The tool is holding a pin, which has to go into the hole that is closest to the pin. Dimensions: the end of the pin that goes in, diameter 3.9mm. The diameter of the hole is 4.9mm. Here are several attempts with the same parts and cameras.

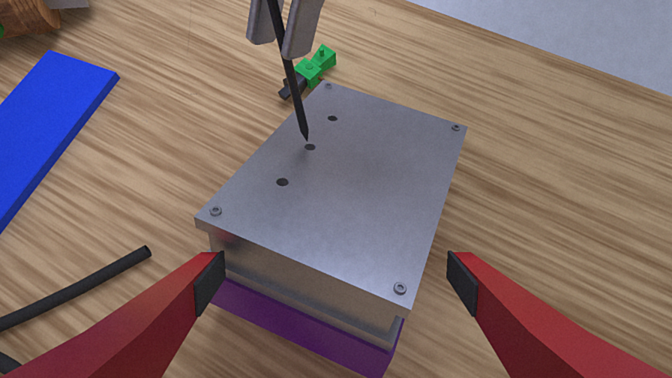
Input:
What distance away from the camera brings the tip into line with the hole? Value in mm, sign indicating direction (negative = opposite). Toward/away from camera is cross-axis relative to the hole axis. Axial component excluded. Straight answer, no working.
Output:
-2
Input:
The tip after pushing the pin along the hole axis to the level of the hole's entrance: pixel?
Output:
x=306, y=144
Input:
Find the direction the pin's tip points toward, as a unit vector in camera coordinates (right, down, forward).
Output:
[0.16, 0.75, 0.65]
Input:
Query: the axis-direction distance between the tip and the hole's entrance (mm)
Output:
2

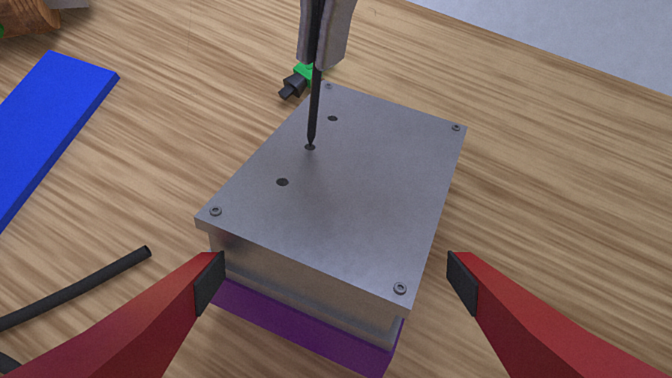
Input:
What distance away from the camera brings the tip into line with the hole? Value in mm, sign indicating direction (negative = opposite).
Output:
0
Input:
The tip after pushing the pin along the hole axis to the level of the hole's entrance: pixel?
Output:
x=310, y=146
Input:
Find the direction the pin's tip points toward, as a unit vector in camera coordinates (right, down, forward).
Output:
[-0.12, 0.71, 0.70]
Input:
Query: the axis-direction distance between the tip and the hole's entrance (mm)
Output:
0

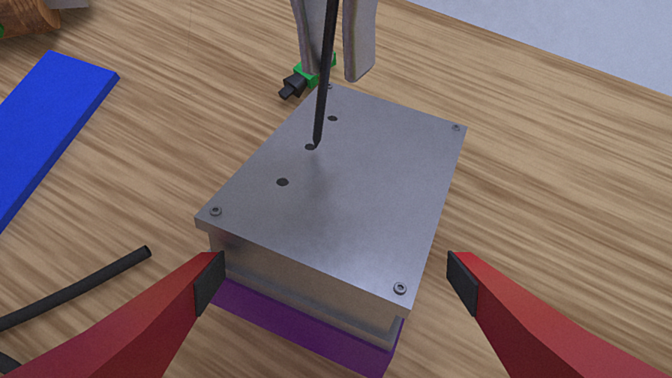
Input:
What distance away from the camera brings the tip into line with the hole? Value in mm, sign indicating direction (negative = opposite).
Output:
3
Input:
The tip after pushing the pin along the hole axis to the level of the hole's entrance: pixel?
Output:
x=315, y=151
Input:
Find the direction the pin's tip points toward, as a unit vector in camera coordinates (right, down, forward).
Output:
[-0.12, 0.61, 0.78]
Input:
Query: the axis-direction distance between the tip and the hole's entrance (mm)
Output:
2

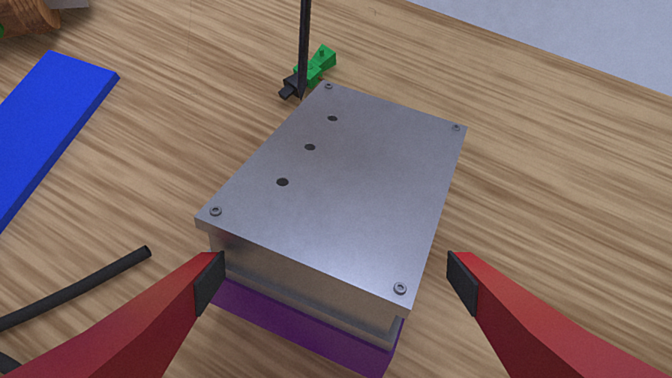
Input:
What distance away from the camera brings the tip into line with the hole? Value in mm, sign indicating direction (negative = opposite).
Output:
-1
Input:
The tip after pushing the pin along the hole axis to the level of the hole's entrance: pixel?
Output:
x=298, y=143
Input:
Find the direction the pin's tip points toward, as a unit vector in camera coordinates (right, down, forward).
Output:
[-0.10, 0.82, 0.57]
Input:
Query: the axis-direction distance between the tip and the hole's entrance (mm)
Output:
23

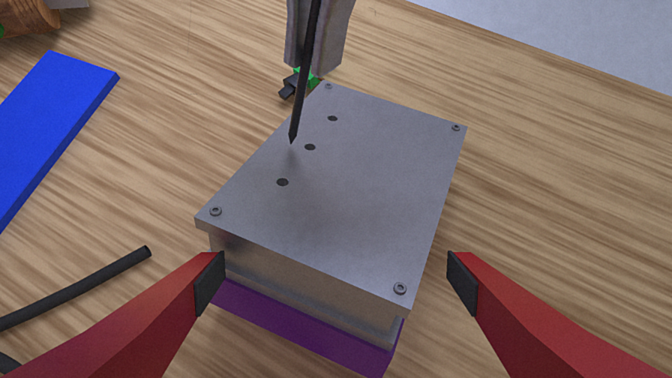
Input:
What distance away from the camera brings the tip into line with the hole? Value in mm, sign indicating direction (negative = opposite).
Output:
1
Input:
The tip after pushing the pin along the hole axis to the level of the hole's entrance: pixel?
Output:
x=290, y=147
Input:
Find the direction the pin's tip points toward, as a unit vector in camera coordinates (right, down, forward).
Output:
[-0.22, 0.62, 0.75]
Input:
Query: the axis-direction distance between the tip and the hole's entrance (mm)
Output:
2

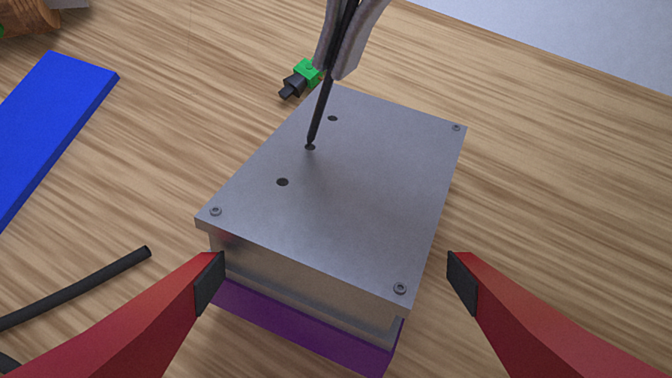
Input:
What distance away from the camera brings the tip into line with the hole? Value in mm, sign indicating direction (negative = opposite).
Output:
1
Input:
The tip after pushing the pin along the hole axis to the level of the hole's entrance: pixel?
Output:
x=307, y=147
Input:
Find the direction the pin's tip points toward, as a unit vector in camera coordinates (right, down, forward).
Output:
[-0.27, 0.63, 0.73]
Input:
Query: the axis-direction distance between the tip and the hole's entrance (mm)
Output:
0

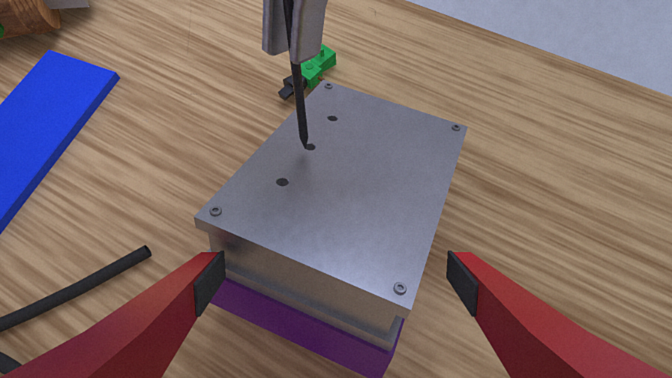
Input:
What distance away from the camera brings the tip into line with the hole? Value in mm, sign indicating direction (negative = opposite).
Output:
4
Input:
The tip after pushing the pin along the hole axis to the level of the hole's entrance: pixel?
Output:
x=305, y=151
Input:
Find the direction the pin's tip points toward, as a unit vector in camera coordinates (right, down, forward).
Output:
[0.05, 0.79, 0.61]
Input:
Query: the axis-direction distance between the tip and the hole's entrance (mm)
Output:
2

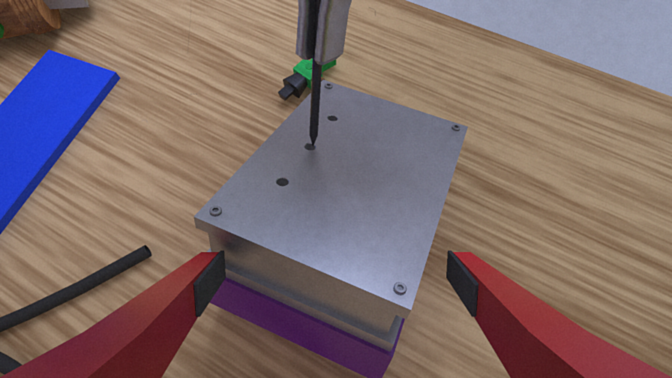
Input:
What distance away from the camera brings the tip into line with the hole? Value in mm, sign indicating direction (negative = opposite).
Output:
-1
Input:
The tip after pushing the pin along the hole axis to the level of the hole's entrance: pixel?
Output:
x=313, y=145
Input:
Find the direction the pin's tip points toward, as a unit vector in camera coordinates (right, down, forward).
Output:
[-0.08, 0.76, 0.64]
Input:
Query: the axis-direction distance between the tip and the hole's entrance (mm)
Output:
0
